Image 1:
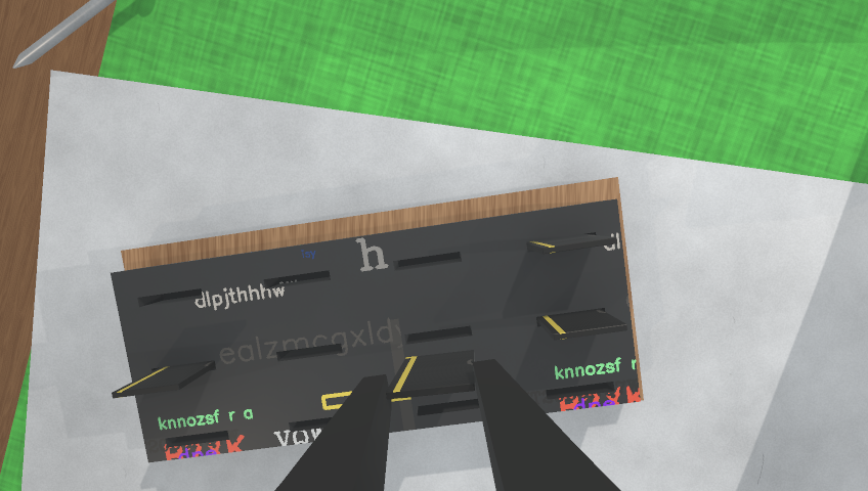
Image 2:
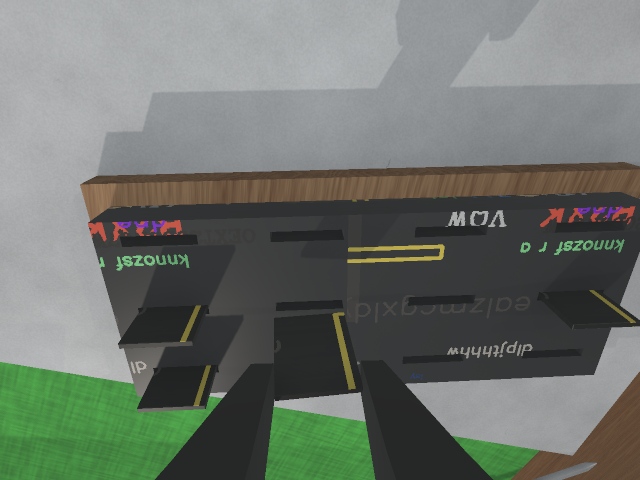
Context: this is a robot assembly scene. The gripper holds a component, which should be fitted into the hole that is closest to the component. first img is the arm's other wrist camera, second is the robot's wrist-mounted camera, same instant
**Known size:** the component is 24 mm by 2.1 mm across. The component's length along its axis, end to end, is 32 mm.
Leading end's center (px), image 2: (309, 317)
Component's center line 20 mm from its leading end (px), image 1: (434, 376)
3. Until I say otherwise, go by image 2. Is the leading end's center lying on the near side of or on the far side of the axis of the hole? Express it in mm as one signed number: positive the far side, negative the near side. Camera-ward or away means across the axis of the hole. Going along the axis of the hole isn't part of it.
-3.8
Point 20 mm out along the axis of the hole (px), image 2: (310, 339)
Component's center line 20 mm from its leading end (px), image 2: (315, 360)
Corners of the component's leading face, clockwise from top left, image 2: (273, 317), (343, 311), (343, 316), (274, 322)
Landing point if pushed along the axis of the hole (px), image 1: (440, 344)
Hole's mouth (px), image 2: (309, 305)
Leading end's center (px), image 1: (440, 356)
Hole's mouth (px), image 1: (438, 335)
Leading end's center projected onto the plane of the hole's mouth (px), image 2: (308, 297)
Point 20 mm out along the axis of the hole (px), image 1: (437, 353)
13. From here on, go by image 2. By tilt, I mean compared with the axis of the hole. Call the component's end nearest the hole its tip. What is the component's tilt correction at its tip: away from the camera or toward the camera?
The tip needs 4° away from the camera.
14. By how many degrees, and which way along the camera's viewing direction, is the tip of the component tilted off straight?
4° toward the camera
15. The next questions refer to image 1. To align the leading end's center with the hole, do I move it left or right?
Left
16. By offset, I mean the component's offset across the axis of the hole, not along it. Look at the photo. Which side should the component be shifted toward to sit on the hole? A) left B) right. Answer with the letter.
A
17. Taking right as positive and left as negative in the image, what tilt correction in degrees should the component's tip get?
-4°
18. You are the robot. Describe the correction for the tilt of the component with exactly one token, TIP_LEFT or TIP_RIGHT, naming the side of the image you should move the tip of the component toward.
TIP_LEFT
